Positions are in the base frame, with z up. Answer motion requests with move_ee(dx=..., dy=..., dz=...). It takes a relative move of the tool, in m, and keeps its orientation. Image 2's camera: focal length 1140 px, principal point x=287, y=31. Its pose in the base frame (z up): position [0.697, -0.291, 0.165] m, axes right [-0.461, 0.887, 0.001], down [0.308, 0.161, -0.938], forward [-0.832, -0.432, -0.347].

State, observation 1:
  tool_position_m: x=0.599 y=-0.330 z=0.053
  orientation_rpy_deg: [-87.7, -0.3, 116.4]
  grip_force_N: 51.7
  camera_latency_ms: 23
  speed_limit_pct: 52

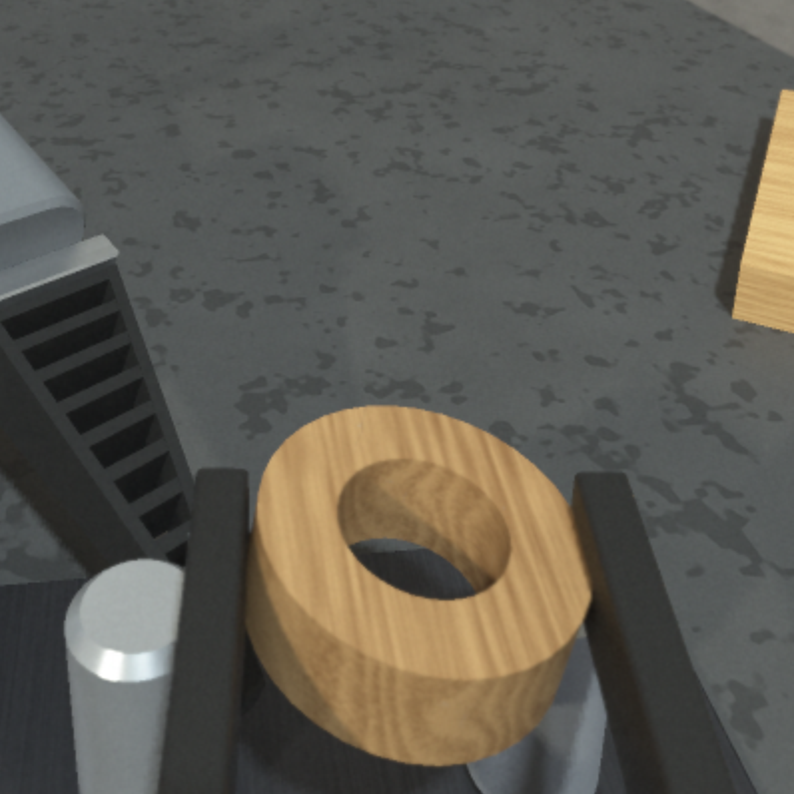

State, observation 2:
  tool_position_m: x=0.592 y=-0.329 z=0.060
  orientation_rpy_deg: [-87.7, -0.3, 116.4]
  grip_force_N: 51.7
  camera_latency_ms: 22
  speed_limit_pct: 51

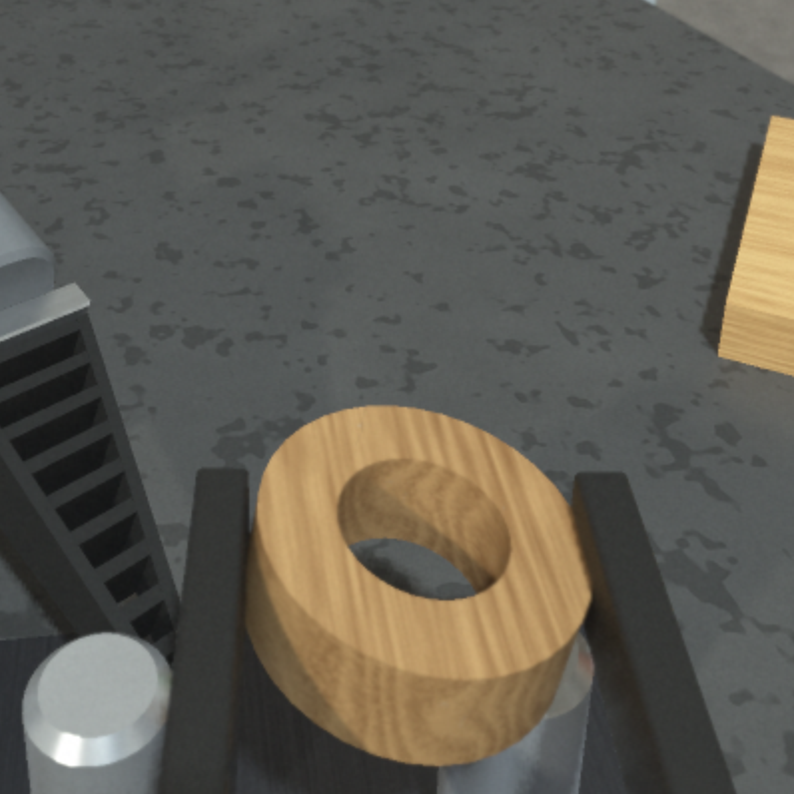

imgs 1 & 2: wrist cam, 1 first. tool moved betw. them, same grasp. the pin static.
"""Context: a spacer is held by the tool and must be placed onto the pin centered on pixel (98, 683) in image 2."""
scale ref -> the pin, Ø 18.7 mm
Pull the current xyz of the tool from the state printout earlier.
x=0.592 y=-0.329 z=0.060
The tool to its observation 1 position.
move_ee(dx=0.007, dy=-0.001, dz=-0.007)
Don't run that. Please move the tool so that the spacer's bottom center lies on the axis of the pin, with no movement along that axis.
move_ee(dx=0.018, dy=-0.033, dz=0.000)
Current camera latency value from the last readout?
22 ms
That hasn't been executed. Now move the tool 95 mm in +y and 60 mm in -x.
move_ee(dx=-0.060, dy=0.095, dz=0.000)
